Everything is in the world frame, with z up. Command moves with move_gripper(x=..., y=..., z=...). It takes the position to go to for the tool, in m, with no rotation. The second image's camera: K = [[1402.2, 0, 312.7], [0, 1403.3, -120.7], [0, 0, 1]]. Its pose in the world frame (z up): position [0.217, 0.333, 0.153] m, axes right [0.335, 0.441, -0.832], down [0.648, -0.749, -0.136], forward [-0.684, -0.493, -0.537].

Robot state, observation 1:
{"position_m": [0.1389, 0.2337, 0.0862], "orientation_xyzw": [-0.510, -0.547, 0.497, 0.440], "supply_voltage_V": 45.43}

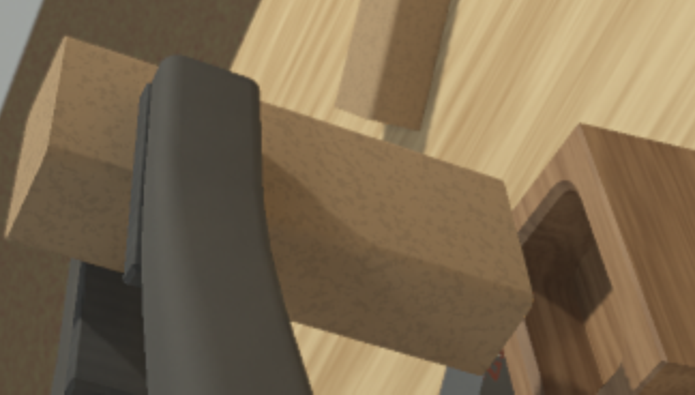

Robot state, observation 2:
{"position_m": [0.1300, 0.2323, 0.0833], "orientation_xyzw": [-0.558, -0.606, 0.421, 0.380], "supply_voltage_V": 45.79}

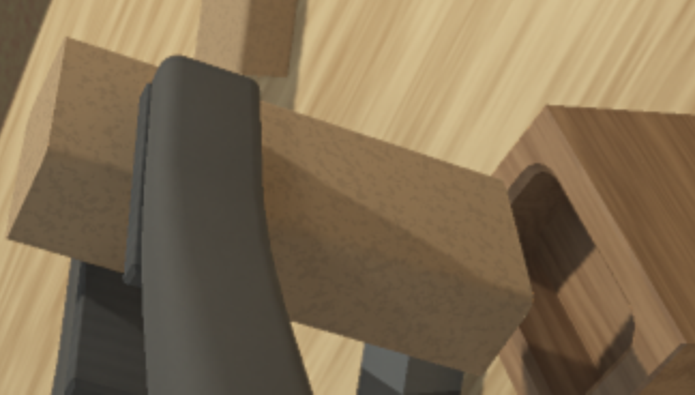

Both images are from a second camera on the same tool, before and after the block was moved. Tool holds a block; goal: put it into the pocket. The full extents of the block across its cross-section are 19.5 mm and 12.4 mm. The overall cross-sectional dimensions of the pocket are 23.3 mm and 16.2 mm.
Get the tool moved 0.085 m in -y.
move_gripper(x=0.1300, y=0.1473, z=0.0833)
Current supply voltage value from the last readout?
45.79 V
